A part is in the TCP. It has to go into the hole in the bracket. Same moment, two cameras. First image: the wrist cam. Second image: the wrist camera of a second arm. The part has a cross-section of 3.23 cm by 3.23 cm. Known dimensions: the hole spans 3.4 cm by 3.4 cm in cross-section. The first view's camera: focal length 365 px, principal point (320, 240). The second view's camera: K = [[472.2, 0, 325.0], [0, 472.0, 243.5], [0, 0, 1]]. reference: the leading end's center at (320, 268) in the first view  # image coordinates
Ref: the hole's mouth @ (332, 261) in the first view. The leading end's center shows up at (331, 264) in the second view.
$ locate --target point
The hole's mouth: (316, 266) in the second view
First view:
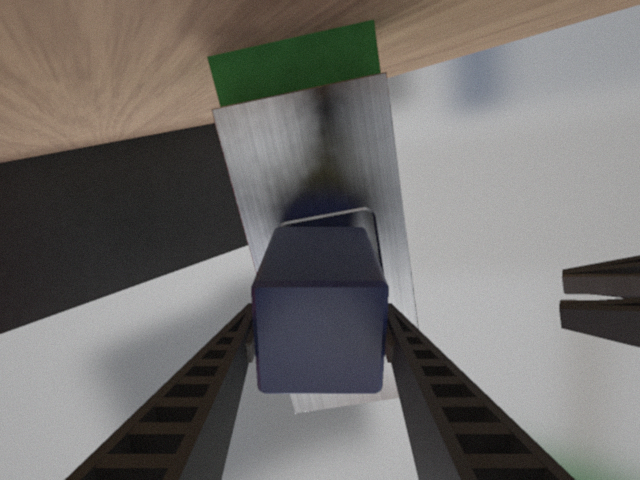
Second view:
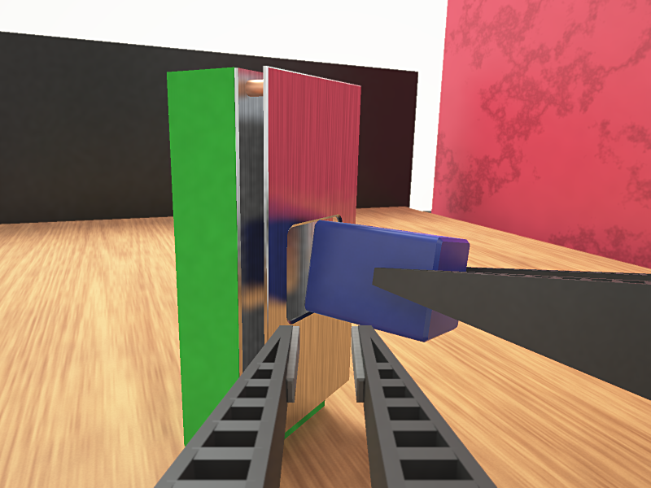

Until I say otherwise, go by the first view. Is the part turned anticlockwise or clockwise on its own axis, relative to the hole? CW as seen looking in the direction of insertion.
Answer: clockwise
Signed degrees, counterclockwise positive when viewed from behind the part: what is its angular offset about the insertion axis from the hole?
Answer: -11.1
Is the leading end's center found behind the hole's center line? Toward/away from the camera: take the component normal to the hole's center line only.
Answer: yes
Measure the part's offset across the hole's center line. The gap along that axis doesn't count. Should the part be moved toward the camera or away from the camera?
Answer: toward the camera
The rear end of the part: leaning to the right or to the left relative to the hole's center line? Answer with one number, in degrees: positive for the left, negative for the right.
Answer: -0.7
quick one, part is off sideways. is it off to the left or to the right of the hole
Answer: to the left
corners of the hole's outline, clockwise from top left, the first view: (277, 226), (371, 208), (384, 294), (297, 308)
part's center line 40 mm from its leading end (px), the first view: (320, 330)
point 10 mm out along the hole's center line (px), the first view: (333, 272)
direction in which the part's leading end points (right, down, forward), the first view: [0.00, -0.32, 0.95]
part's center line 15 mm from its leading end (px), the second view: (367, 271)
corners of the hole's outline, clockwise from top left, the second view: (289, 228), (341, 215), (338, 297), (288, 323)
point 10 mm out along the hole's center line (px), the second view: (339, 271)
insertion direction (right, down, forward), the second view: [-0.84, -0.14, 0.52]
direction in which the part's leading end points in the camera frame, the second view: [-0.83, -0.14, 0.53]
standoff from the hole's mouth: 3.8 mm
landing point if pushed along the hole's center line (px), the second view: (323, 262)
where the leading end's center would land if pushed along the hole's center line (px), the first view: (320, 264)
